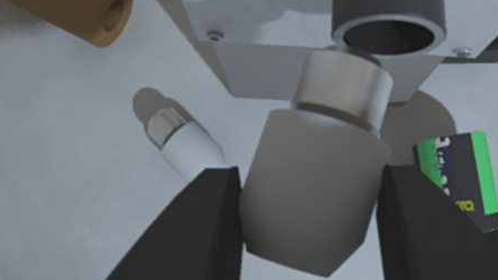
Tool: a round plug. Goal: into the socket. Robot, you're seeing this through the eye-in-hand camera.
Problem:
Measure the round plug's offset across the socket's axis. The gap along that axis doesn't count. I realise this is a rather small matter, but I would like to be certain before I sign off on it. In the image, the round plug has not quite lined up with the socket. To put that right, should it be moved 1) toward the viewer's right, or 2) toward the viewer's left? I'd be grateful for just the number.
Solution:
1
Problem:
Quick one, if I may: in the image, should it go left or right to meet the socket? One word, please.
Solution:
right
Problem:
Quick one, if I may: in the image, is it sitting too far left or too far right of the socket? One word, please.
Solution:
left
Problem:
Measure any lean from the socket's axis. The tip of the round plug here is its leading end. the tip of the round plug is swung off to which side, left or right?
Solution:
right
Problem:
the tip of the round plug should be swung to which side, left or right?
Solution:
left
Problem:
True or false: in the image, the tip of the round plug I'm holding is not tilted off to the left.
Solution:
True
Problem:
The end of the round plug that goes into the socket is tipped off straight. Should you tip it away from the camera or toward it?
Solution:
toward
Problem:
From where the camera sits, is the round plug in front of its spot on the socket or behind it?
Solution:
behind
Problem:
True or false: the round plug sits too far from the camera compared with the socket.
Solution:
True
